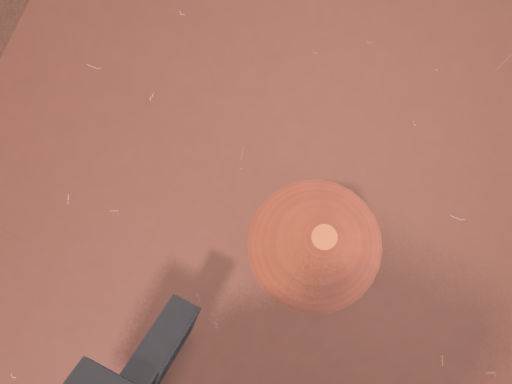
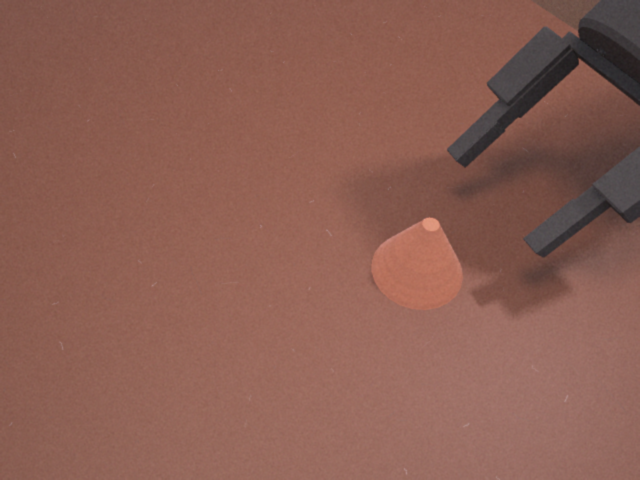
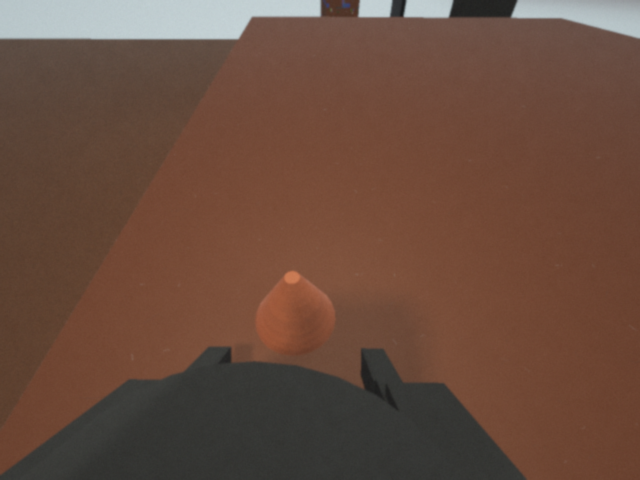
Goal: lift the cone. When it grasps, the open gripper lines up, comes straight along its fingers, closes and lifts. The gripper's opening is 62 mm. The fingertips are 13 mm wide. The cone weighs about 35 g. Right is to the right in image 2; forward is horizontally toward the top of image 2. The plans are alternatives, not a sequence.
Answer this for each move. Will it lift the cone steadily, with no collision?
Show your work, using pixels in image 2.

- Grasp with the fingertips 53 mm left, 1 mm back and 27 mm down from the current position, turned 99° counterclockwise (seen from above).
Open fingertips: (350, 253) and (431, 209)
Their height above the table: 9 mm
Way in: clear.
Between the pads: nothing. They close 1 mm short of it.
Answer: No

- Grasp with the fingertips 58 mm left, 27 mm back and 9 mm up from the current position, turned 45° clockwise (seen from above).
Open fingertips: (378, 274) and (410, 185)
Their height above the table: 46 mm
Way in: clear.
Between the pads: nothing. They close 4 mm to the side of it.
Answer: No
